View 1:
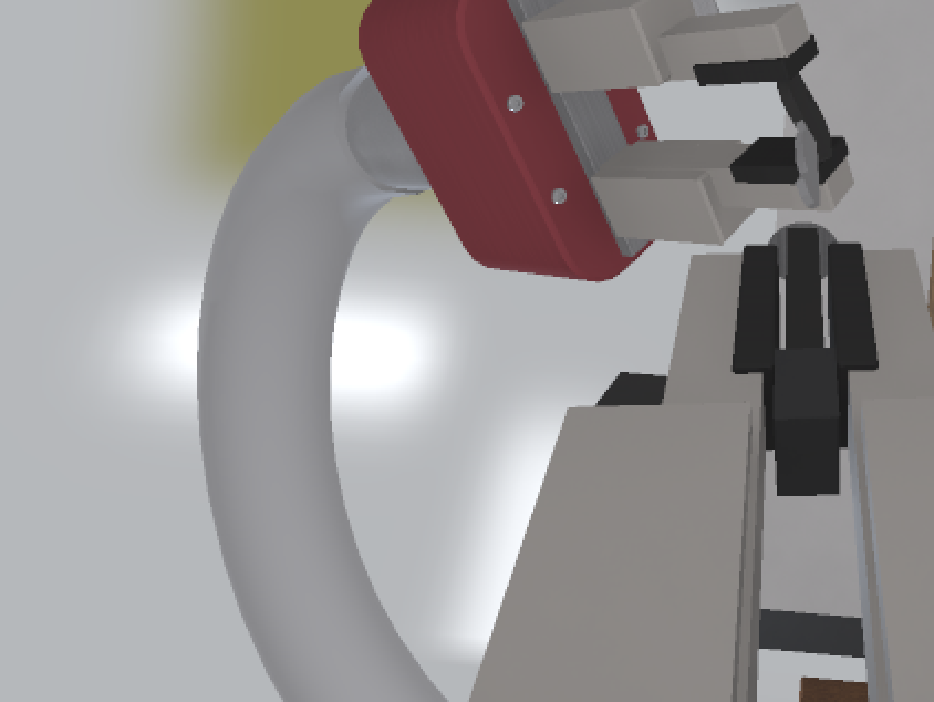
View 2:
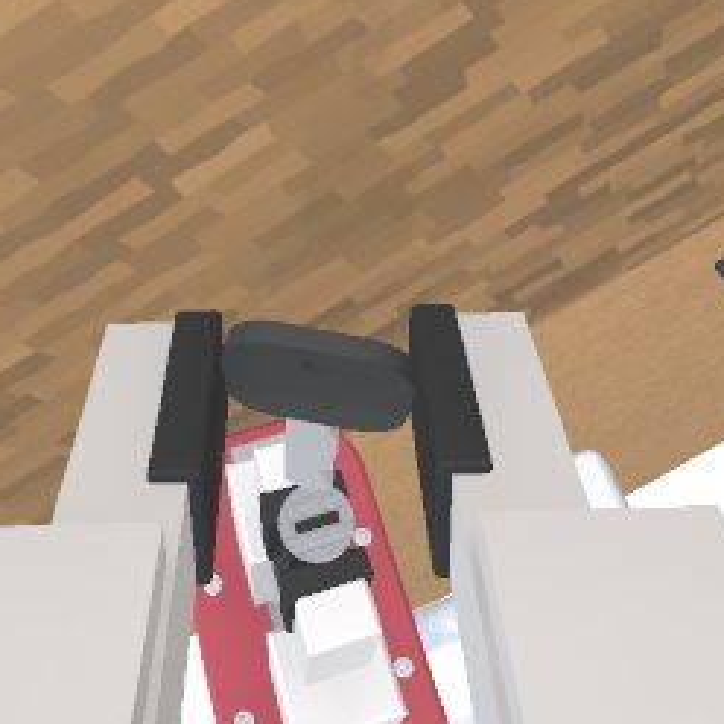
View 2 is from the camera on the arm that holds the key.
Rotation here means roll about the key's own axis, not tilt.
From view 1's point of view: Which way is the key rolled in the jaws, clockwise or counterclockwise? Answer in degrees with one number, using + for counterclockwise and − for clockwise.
11.8
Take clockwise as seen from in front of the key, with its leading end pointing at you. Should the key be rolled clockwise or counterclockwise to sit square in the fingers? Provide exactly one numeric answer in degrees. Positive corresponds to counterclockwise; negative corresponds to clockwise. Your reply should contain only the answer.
-11.8
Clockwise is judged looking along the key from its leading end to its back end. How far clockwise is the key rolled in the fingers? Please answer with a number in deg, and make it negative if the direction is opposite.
-11.8
